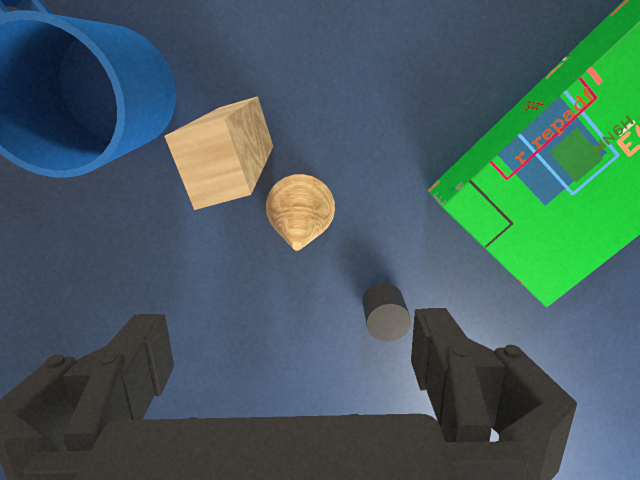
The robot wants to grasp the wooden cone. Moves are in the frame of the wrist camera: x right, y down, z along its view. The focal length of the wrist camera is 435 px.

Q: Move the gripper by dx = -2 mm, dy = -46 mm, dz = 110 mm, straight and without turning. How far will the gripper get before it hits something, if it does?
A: All the way
